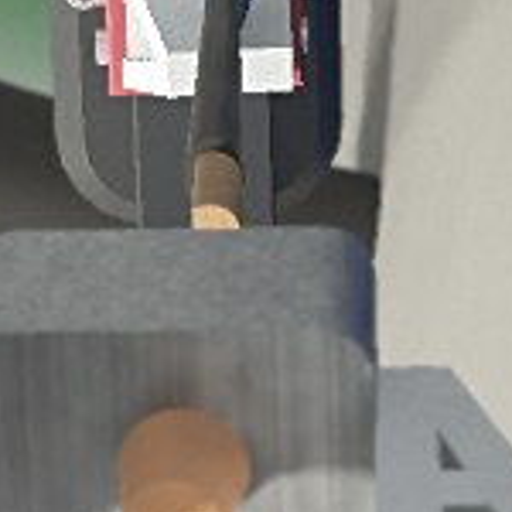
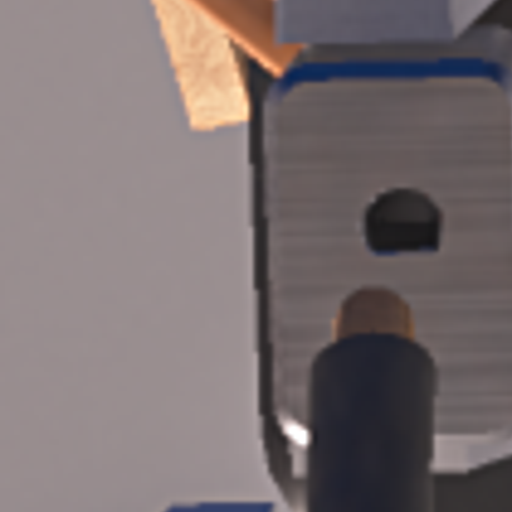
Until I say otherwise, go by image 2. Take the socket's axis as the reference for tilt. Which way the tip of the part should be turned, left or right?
It should be turned to the right.
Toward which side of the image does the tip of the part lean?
Left
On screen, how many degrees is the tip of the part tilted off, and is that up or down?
3°, up
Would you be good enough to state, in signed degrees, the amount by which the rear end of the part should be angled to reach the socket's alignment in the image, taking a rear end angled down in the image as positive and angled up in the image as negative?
-3°
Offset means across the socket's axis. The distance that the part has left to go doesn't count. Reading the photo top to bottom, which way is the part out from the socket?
Toward the bottom
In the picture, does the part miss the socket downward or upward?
It misses downward in the picture.
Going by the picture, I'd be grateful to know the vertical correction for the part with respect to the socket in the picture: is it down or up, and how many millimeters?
Up, 2 mm
